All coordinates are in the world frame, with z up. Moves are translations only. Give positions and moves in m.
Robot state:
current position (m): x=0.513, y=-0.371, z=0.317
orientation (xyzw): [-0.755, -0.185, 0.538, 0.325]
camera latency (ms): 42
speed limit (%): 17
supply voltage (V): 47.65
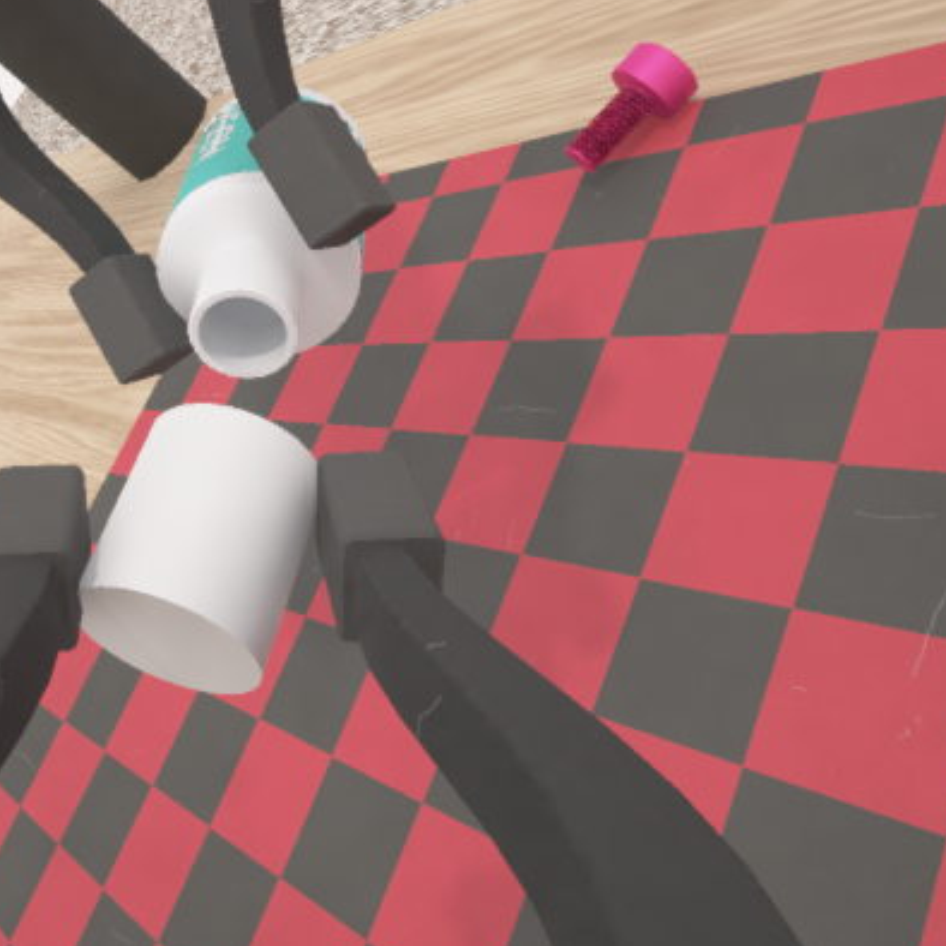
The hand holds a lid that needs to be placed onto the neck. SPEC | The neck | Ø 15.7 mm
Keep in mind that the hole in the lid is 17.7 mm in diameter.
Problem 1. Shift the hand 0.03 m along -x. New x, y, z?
x=0.483, y=-0.371, z=0.317
